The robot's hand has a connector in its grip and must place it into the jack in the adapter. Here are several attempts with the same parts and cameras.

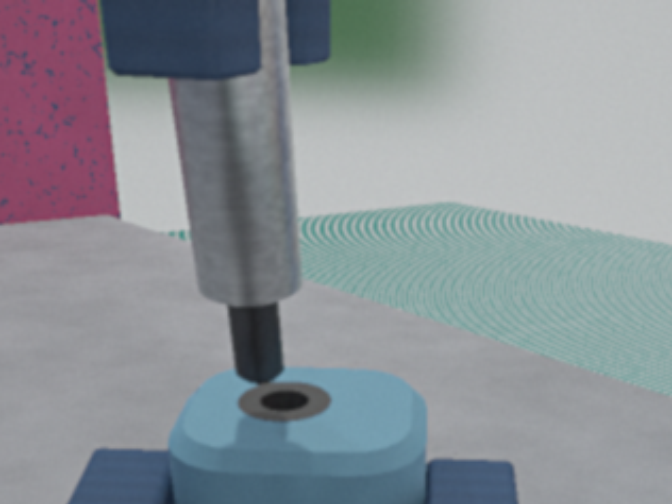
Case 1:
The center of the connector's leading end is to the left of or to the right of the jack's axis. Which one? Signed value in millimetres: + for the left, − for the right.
2.5
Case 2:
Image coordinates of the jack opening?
[284, 400]

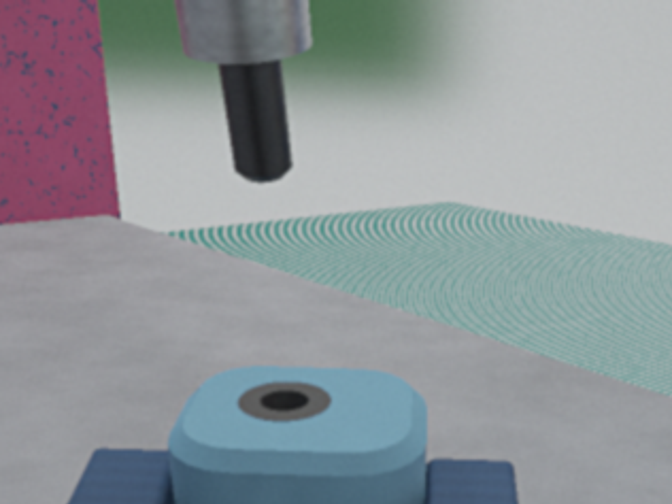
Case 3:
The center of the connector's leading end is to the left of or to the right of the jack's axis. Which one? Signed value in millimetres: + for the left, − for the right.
0.7
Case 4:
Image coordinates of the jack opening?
[284, 400]

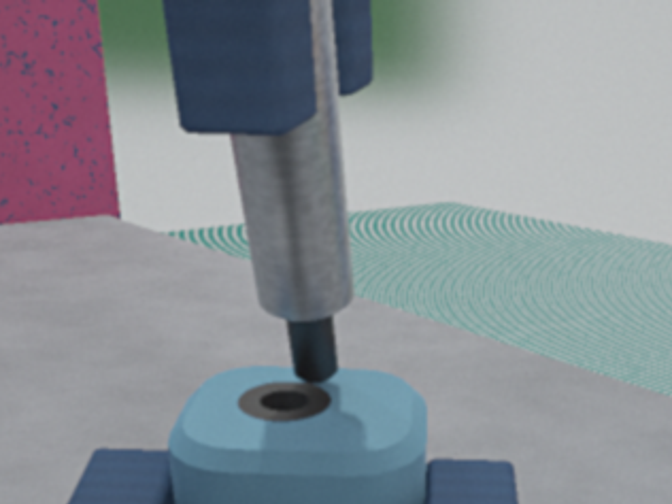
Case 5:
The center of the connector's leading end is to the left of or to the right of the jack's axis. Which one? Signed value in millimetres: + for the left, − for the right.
-3.9
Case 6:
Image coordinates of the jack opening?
[284, 400]

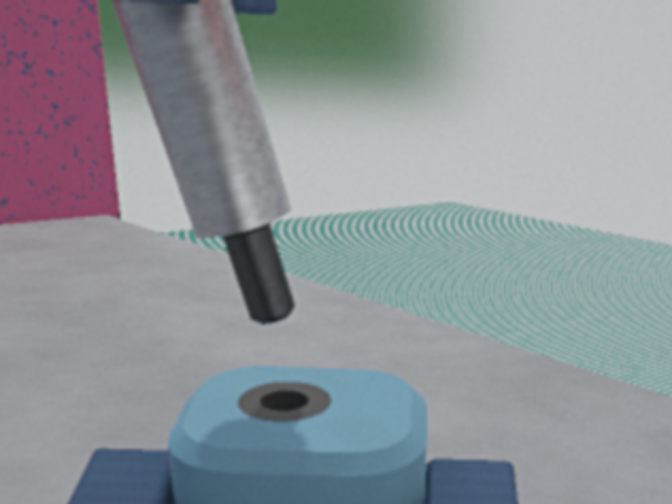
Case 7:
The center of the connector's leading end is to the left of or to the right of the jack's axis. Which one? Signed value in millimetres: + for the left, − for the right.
0.6
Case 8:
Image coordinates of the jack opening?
[284, 400]

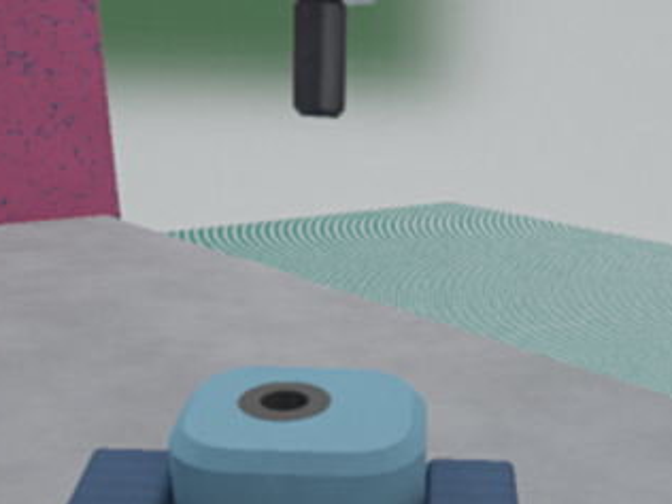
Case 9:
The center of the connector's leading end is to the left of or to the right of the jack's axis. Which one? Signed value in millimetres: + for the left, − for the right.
-5.0
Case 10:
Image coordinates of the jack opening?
[284, 400]

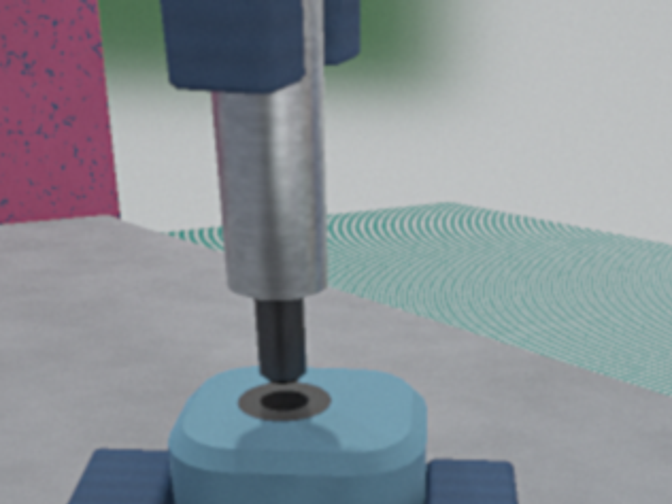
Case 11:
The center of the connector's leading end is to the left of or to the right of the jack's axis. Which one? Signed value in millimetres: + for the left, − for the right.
0.0
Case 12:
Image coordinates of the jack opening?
[284, 400]

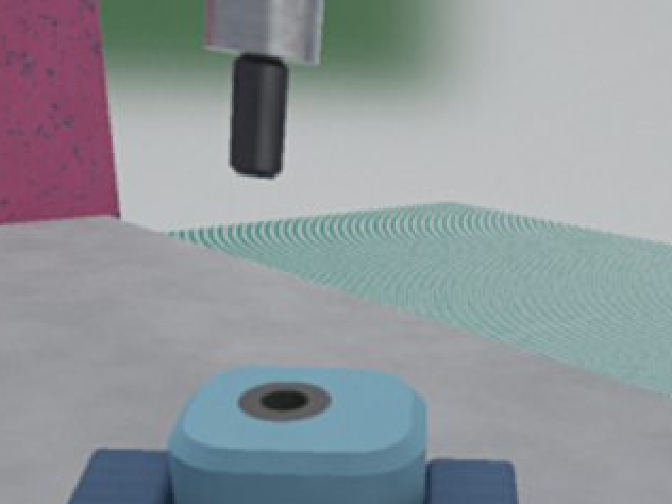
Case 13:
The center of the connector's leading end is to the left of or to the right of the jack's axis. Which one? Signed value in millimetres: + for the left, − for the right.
1.7
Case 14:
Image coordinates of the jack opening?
[284, 400]

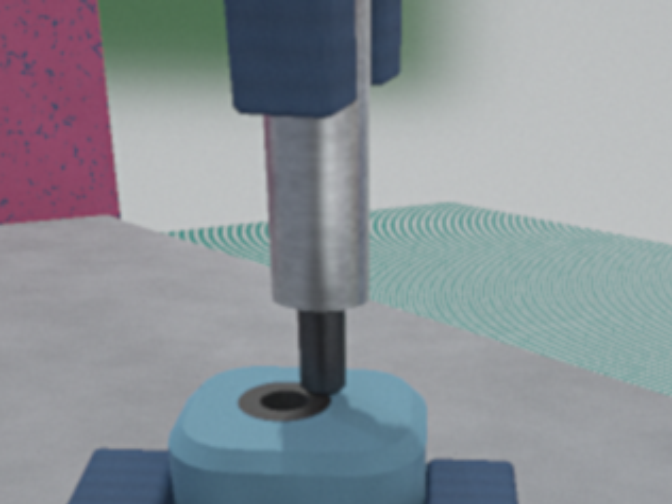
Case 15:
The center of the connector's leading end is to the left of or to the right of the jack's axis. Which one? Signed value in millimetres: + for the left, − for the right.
-4.5
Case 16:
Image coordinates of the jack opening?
[284, 400]
